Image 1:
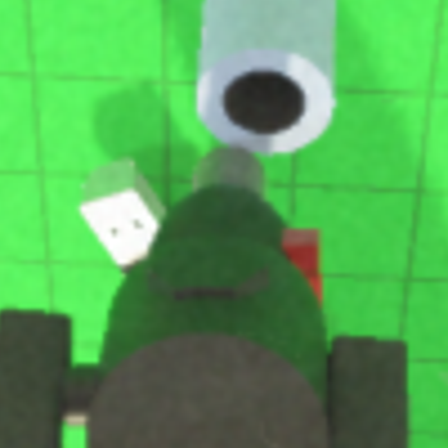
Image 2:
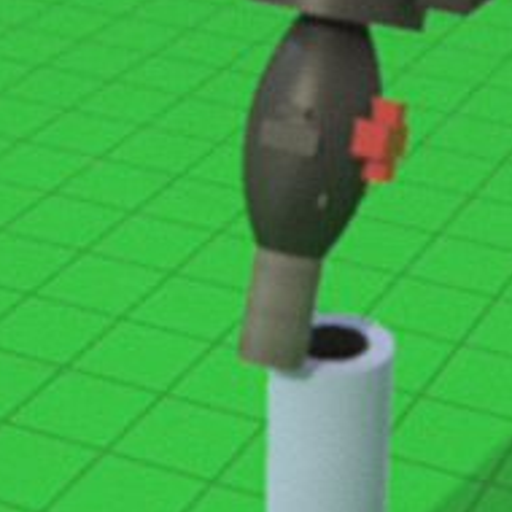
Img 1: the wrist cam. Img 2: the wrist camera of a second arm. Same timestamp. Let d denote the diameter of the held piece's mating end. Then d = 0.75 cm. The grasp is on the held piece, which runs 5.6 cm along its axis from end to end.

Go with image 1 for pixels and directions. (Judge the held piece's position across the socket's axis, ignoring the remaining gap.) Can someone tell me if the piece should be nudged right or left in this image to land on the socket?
It should be nudged right.
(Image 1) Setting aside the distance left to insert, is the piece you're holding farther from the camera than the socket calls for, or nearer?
Farther
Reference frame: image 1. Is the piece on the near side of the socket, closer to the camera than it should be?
No
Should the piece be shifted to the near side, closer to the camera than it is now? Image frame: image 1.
Yes
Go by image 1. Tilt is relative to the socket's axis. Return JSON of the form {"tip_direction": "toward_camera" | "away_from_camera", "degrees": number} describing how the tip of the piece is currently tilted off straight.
{"tip_direction": "away_from_camera", "degrees": 22}
